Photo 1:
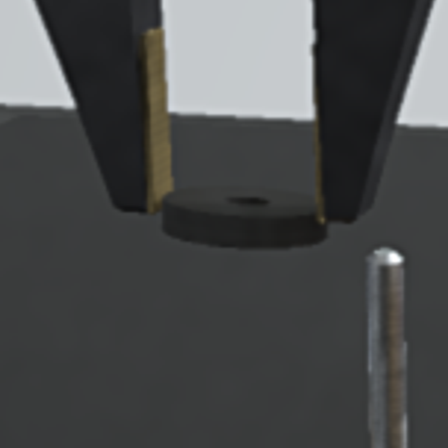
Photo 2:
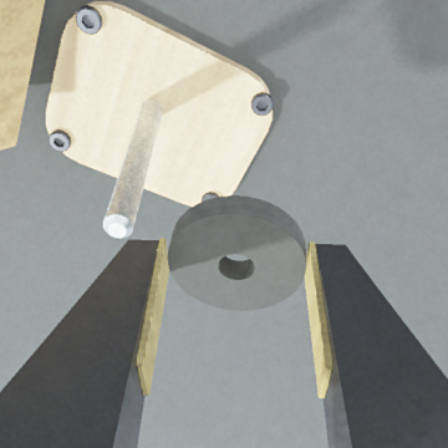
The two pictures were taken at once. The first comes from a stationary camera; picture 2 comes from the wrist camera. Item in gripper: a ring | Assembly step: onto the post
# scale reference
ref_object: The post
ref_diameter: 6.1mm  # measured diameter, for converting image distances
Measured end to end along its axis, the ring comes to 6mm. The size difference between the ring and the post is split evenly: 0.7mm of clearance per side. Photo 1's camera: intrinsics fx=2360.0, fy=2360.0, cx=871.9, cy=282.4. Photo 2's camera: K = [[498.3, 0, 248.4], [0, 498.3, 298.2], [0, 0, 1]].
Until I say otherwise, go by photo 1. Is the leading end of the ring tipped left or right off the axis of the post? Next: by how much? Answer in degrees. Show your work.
Leading end at (245, 232)
10 mm back along its center line: (248, 175)
If it were straight, that would be at (243, 176)
The difference has a component of 4.7 px right
At about 6.01 px/mm, that's 4.7 / 6.01 = 0.8 mm
Its rear end leans asin(0.8 / 10) = 5° that way, so its leading end points left
=> 5° left
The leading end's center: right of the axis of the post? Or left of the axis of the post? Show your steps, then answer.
Leading end at (245, 232), post at (384, 252)
Gap along the axis ≈ 1.4 mm
Pushed straight on, it lands at (246, 240)
Its miss has a component of 138.0 px left
Scale that way ≈ 5.97 px/mm
Offset = 138.0 / 5.97 = 23.1 mm
=> left
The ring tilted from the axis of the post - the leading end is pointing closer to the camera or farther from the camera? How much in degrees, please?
3° closer
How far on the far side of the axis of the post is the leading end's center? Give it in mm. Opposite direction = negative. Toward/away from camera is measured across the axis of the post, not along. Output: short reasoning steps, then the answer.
Photo 1: leading end at (245, 232), post at (384, 252)
Photo 2: leading end at (238, 248), post at (117, 230)
Let g be the gap along the axis, d the offset away from photo 1's camera, and s the offset to the right in photo 1
s ≈ -23.1 mm
In photo 1 it looks 3.8 mm out along the axis: 0.97 g + 0.25 d + 0.01 s = 3.8
In photo 2 it looks 24.5 mm across the axis (right is positive): 0.62 d - 0.78 s = 24.5
Solving: g = 1.5 mm, d = 10.5 mm
=> 10.5
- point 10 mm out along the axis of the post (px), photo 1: (383, 195)
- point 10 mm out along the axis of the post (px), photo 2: (107, 262)
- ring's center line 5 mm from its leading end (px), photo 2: (236, 265)
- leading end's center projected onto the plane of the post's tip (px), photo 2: (238, 243)
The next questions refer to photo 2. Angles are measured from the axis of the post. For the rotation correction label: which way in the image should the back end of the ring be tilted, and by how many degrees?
Right, 3°
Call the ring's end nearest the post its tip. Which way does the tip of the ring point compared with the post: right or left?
Right
